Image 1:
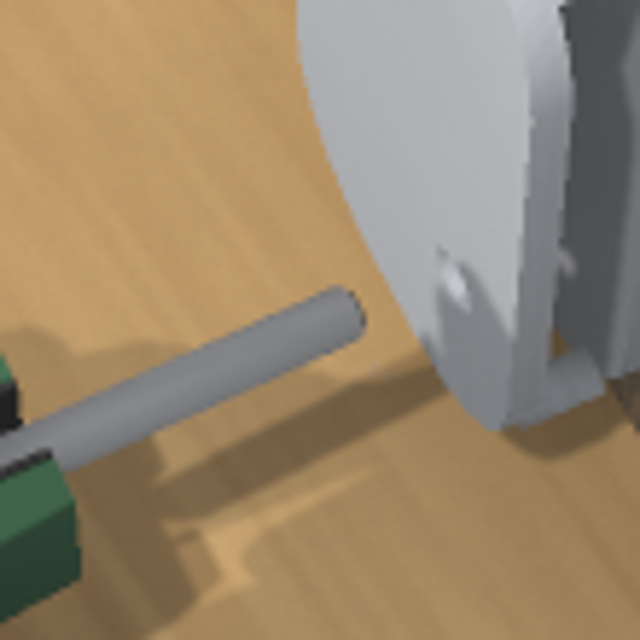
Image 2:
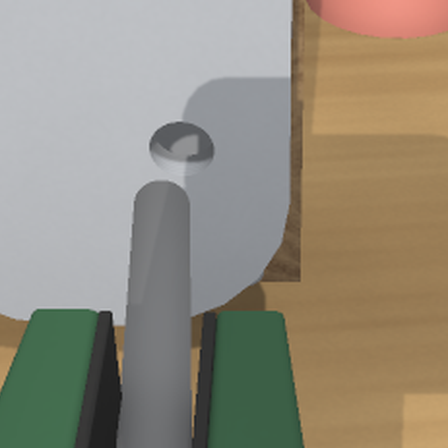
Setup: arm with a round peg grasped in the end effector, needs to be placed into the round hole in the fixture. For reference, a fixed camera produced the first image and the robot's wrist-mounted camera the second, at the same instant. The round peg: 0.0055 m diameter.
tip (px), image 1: (354, 309)
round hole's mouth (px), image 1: (454, 281)
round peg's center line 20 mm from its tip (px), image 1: (168, 393)
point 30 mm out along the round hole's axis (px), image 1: (162, 409)
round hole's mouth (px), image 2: (181, 149)
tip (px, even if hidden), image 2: (162, 201)
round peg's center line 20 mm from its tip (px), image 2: (158, 309)
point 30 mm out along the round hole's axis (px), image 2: (157, 342)
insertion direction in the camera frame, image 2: [-0.01, -0.67, 0.74]
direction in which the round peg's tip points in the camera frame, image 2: [-0.09, -0.55, 0.83]
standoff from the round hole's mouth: 0.010 m
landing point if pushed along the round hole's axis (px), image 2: (169, 146)
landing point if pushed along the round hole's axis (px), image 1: (448, 268)
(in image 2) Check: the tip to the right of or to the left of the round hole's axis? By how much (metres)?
0.001 m left
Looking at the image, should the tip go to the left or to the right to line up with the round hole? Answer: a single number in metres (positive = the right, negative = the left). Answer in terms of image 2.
0.001
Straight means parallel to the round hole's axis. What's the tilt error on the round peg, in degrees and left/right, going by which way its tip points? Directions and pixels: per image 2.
3° left
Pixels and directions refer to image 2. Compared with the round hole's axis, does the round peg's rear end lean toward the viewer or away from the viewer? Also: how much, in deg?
9° toward
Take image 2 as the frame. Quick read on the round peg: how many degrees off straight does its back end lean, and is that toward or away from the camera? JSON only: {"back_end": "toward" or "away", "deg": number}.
{"back_end": "toward", "deg": 9}
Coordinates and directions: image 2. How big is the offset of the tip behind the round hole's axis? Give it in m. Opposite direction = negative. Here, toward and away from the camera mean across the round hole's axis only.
0.000
